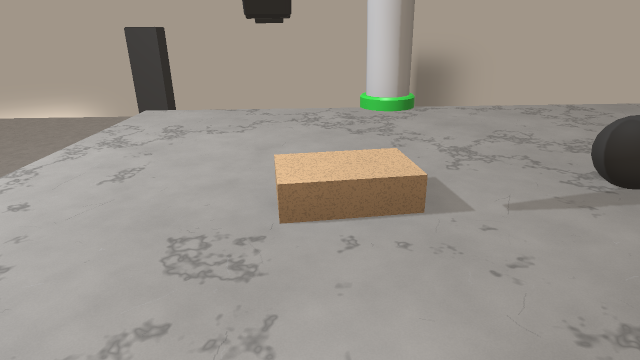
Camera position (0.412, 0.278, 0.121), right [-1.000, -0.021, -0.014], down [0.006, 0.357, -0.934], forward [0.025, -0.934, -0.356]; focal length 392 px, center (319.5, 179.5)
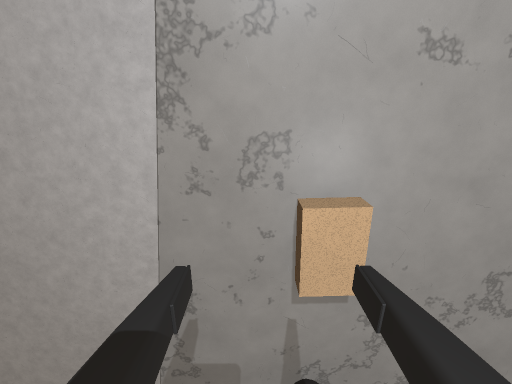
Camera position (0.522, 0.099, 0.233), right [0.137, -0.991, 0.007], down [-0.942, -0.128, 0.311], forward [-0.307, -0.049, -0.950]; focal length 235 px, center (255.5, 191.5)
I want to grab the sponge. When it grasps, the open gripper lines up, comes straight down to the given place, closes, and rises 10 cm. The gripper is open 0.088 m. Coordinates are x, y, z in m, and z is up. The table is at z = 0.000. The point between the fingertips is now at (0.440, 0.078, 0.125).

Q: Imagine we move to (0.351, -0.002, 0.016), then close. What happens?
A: It's held firmly, and lifts cleanly.
